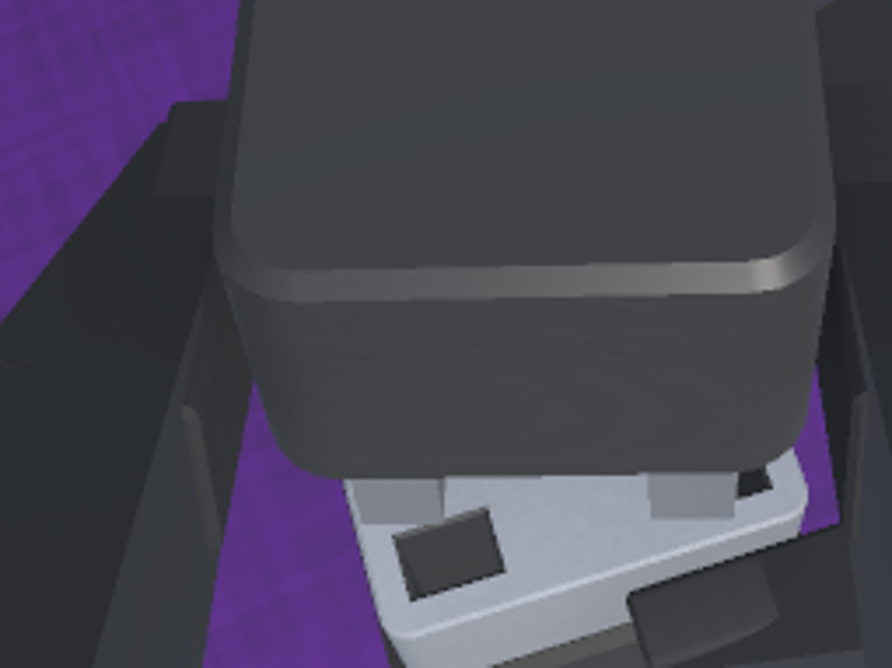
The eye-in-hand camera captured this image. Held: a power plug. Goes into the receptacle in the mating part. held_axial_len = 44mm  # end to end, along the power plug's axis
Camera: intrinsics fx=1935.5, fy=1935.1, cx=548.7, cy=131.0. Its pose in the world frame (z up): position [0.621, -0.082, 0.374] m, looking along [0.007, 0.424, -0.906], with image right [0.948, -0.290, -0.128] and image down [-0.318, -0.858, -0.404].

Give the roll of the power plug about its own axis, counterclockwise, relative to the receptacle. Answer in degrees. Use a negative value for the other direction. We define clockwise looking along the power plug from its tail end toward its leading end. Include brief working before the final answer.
Across its leading end, its midline runs from (370, 395) to (724, 388)
Matched to the receptacle, that would run from (374, 439) to (714, 345)
So it's rolled about 16° clockwise
=> -16
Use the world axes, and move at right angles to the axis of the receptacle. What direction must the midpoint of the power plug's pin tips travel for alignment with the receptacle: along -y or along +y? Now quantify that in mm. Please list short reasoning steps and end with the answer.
Move right ≈ 0.0 mm, along [0.98, -0.16, -0.09]
Move farther from the camera ≈ 0.0 mm, along [0.16, 0.99, -0.02]
y: 0.0 × -0.16 + 0.0 × 0.99 = 0.0 mm
=> 0.0 mm
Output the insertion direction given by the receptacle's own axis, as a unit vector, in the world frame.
[-0.09, 0.00, -1.00]
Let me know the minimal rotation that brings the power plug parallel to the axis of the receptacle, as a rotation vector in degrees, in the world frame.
[10, -4, -1]
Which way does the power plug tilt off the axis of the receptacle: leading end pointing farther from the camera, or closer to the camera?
closer
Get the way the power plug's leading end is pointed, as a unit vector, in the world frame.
[-0.15, -0.18, -0.97]
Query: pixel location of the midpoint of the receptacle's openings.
(547, 401)
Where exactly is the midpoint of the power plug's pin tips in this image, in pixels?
(546, 391)
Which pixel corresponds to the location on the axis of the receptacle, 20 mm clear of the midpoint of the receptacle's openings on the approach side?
(536, 315)
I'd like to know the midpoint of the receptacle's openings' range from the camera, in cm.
15.8 cm
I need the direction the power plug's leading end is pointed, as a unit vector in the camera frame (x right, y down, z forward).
[0.03, 0.60, 0.80]
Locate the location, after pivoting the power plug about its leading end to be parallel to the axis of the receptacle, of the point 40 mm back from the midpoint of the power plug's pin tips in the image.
(518, 186)
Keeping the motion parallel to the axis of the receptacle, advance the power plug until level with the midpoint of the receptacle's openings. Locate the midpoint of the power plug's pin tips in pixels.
(548, 401)
